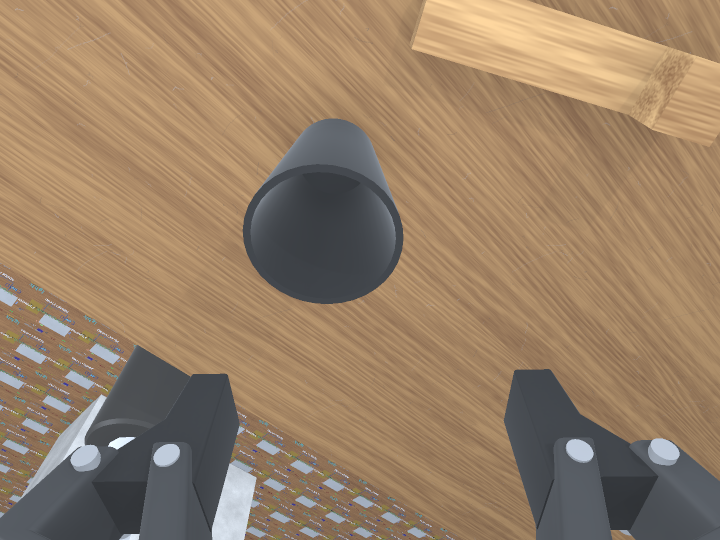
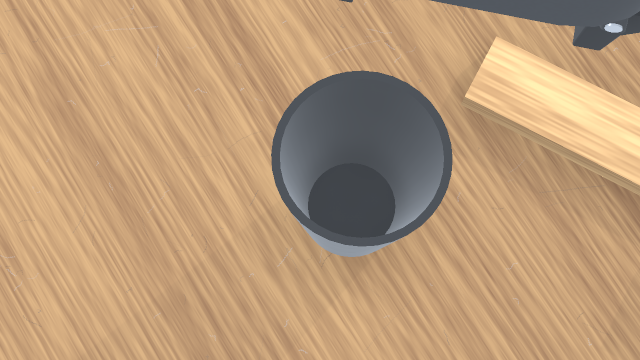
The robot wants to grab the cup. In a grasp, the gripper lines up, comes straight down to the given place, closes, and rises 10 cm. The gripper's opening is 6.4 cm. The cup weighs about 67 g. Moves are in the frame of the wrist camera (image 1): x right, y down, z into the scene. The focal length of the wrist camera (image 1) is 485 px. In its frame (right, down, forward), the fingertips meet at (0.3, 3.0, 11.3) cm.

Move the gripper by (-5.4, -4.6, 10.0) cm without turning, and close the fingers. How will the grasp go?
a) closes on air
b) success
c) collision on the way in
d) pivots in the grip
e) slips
a

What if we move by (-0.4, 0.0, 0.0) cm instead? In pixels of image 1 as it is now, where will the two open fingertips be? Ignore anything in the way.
(217, 400) and (491, 397)

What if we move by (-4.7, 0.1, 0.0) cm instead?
(35, 406) and (307, 403)

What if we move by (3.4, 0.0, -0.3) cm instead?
(378, 404) and (662, 400)

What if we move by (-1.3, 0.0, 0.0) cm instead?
(177, 400) and (451, 397)

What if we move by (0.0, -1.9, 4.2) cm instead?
(268, 306) and (467, 303)

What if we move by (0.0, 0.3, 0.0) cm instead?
(234, 411) and (508, 407)

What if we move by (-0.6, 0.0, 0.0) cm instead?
(207, 399) and (481, 395)

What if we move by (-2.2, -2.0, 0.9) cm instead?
(154, 311) and (408, 307)
